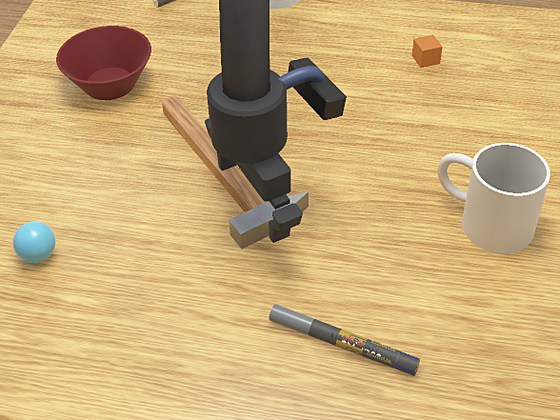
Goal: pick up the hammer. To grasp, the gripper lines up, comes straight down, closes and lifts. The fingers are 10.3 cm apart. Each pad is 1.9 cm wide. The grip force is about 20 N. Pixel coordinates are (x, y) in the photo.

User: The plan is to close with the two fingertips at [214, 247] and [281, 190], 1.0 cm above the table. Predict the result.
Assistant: It's held firmly, and lifts cleanly.
